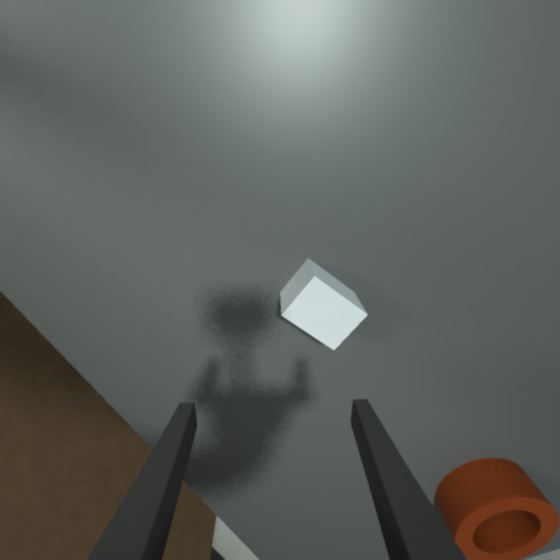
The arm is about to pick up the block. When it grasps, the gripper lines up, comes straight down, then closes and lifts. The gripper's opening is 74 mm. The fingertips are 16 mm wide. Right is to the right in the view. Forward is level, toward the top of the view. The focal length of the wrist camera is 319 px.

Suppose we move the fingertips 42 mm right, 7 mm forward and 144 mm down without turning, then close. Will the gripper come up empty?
Yes
